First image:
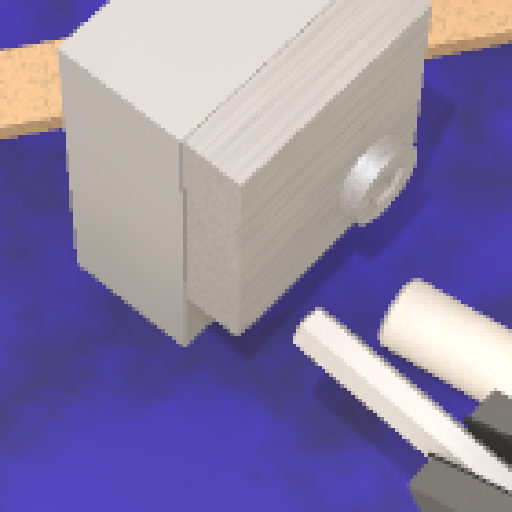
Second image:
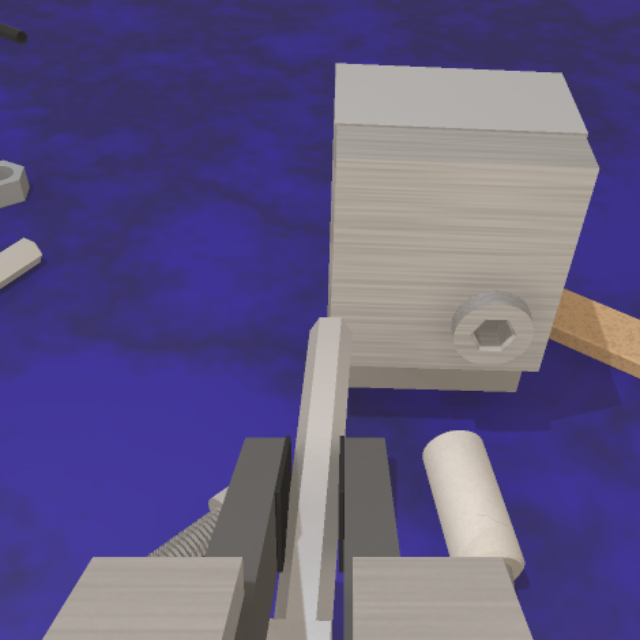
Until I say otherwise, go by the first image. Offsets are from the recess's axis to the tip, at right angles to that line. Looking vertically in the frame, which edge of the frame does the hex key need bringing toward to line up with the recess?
The top edge
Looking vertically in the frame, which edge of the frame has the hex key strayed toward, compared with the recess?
The bottom edge
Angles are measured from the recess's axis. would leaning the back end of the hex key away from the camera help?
yes
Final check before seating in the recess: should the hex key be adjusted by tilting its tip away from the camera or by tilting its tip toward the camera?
It should be adjusted by tilting its tip 2° toward the camera.
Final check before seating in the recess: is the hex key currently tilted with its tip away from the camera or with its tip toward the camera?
It is tilted with its tip 2° away from the camera.
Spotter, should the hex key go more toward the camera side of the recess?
No
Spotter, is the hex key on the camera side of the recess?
Yes
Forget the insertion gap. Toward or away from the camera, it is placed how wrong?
Too much toward the camera
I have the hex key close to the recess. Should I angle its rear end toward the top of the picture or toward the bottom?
Top
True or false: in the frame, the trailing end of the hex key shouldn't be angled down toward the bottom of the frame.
True
